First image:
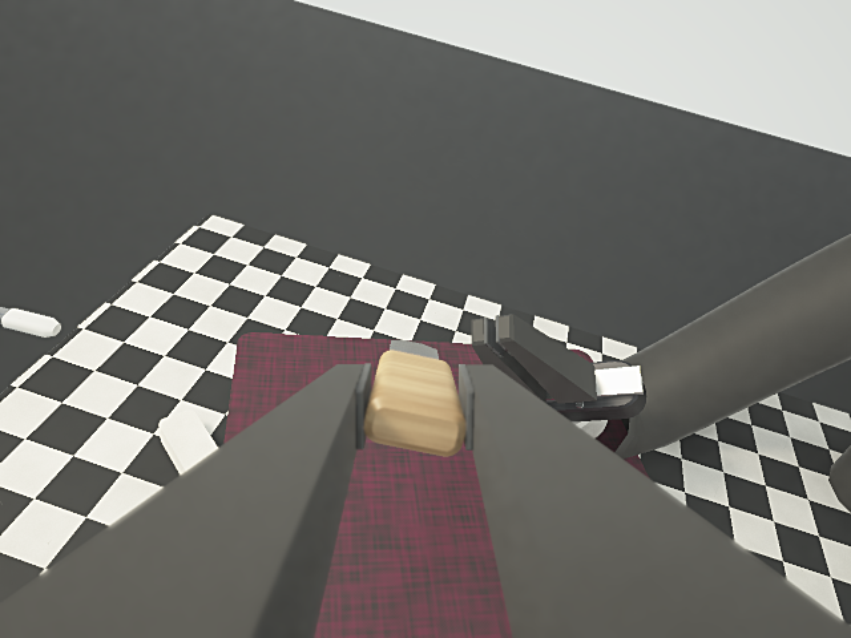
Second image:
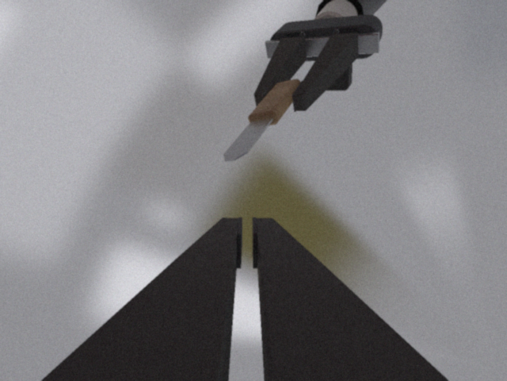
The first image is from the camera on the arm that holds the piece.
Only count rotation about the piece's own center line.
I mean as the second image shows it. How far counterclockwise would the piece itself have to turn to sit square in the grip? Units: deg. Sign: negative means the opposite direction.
-12

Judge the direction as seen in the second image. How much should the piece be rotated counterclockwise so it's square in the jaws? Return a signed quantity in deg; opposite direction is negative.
-12
